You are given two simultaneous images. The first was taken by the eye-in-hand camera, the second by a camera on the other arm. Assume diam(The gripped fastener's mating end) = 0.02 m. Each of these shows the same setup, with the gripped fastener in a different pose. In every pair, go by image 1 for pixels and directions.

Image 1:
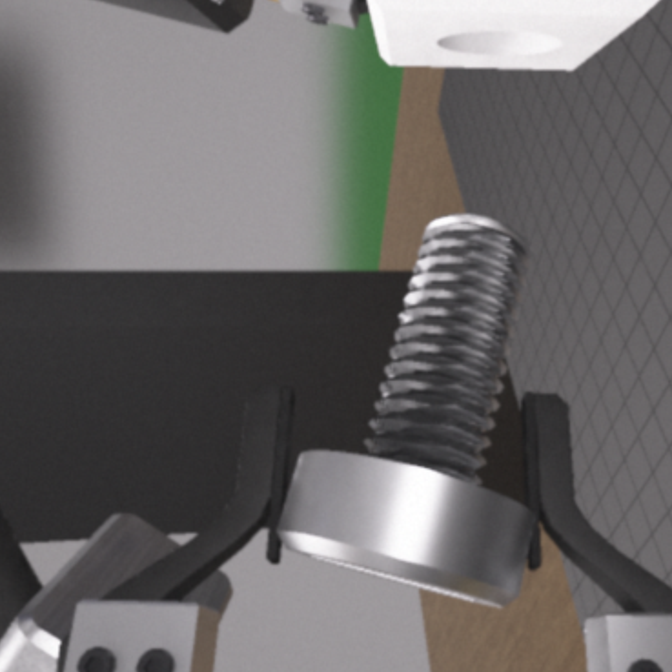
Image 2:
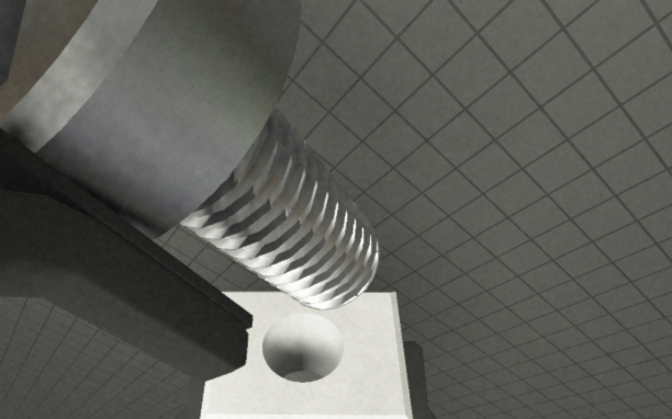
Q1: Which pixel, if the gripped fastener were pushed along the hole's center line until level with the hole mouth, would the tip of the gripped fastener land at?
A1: [486, 50]

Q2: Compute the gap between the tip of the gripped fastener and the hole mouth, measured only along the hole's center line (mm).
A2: 32.3

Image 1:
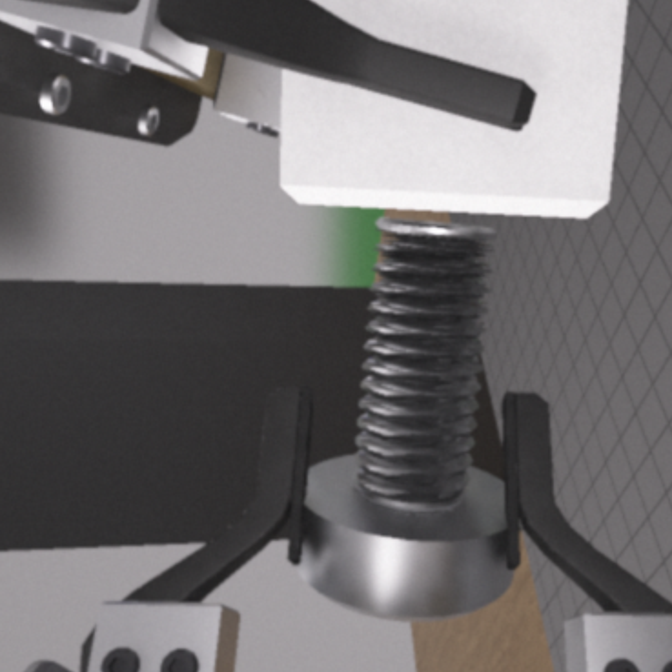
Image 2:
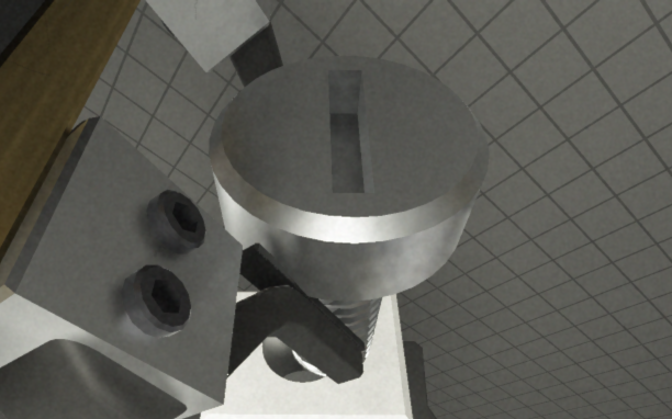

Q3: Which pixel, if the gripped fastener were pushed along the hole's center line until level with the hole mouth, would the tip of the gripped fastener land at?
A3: [437, 207]

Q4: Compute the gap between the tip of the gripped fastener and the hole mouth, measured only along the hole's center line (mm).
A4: 2.6

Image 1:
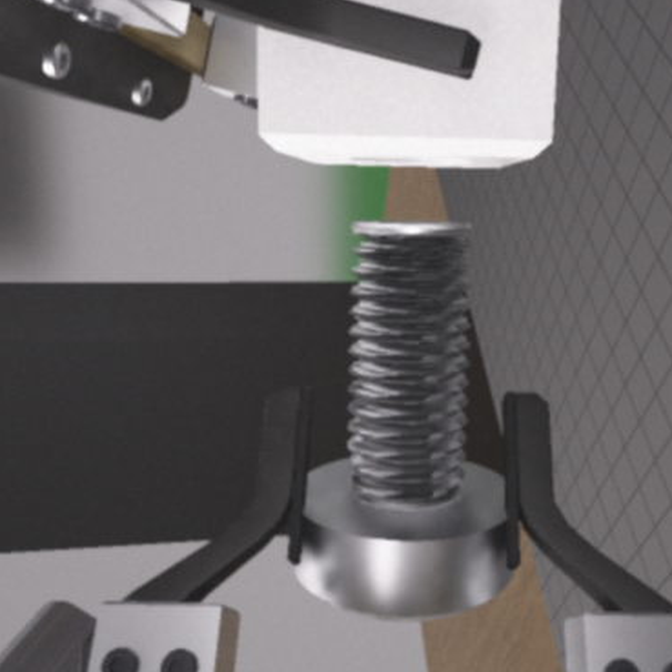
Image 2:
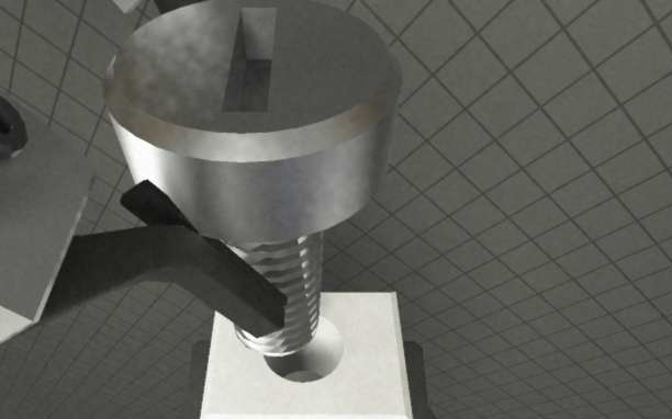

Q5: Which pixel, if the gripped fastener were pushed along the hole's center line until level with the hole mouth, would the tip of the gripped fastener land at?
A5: [414, 159]

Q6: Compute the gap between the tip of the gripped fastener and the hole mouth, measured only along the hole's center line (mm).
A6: 9.8
